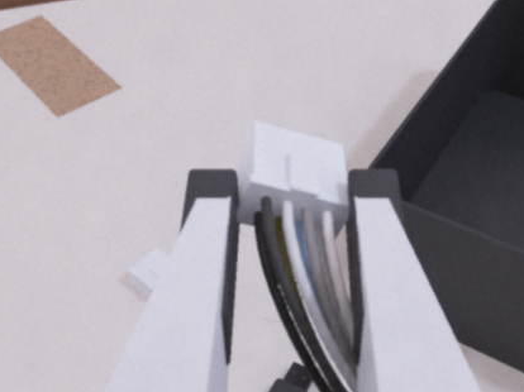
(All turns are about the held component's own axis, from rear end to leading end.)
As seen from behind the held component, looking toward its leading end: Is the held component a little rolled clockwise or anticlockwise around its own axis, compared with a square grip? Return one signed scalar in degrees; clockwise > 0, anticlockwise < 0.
20.6
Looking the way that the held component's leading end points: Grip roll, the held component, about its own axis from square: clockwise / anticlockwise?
clockwise
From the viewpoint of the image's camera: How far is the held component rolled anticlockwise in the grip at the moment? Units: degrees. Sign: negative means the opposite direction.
-20.6
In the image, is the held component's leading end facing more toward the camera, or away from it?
away
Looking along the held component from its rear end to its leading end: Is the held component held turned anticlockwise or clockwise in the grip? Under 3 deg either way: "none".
clockwise
